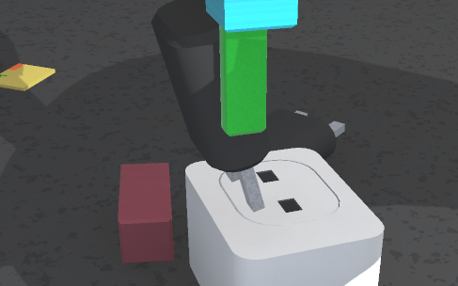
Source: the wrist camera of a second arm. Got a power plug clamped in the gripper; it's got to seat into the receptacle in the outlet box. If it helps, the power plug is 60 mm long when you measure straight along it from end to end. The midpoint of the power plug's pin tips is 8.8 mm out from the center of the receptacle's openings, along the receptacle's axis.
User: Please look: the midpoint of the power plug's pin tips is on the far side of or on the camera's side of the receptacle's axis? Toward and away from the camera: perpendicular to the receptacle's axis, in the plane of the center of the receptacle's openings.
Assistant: Camera's side
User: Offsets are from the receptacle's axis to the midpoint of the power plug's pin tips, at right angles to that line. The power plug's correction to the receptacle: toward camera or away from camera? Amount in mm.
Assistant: Away from camera, 16.7 mm.
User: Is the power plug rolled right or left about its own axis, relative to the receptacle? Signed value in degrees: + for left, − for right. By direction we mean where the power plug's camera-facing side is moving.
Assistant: 0.0
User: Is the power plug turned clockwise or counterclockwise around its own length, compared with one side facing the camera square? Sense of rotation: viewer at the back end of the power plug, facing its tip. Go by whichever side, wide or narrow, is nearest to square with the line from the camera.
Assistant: Counterclockwise
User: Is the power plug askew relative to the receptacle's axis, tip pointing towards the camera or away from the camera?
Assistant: Away
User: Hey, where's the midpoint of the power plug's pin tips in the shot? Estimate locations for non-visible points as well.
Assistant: (245,191)
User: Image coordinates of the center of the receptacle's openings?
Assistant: (278,190)
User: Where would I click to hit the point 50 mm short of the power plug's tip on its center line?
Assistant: (201,48)
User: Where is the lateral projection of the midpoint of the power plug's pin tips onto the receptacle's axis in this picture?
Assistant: (278,168)
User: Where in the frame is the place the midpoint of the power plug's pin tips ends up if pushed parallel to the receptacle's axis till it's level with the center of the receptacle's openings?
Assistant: (245,214)
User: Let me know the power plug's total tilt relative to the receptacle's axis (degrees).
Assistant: 14.6°
